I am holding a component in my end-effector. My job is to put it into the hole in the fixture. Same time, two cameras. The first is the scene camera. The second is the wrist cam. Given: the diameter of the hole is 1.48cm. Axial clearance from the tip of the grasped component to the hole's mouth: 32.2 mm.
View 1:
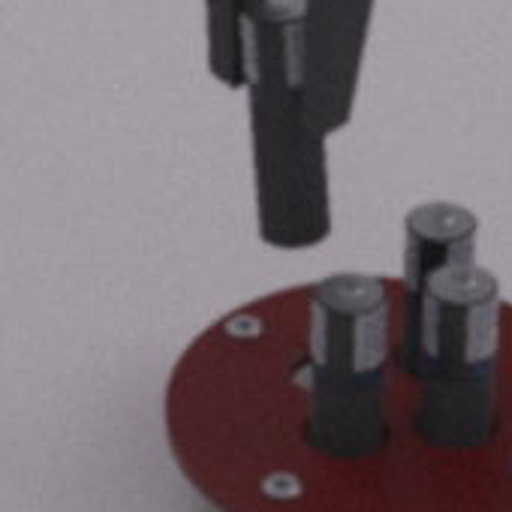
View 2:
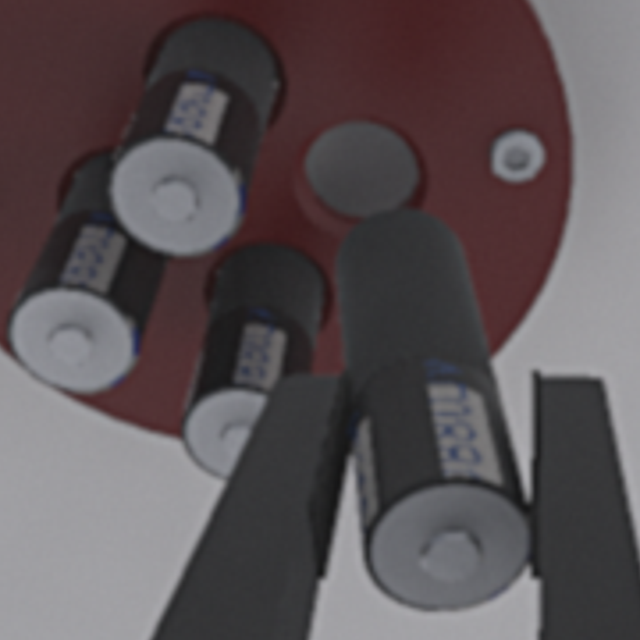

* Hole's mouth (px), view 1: [329, 366]
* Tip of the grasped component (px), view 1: [295, 232]
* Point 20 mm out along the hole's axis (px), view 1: [330, 285]
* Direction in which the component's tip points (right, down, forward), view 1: [0.02, 0.85, 0.53]
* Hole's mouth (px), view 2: [360, 179]
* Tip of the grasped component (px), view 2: [400, 265]
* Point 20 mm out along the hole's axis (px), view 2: [354, 250]
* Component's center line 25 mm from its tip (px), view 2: [421, 385]
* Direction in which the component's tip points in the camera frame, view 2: [-0.17, -0.55, 0.82]
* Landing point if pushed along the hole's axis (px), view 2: [404, 149]
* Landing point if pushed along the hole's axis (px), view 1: [293, 363]

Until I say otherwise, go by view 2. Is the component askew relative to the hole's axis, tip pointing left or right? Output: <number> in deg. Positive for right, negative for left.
-5

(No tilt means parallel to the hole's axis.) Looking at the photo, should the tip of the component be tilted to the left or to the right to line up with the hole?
To the right.

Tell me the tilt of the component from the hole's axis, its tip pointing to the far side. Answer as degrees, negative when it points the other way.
1

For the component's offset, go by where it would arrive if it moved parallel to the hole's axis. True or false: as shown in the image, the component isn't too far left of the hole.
True

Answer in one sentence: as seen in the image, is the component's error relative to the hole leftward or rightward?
Its error is rightward.

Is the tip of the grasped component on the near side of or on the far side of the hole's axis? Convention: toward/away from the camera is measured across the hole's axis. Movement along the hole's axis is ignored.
Near side

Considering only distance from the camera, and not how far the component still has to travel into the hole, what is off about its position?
It is too close to the camera

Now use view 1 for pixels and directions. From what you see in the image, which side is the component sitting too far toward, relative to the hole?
The left
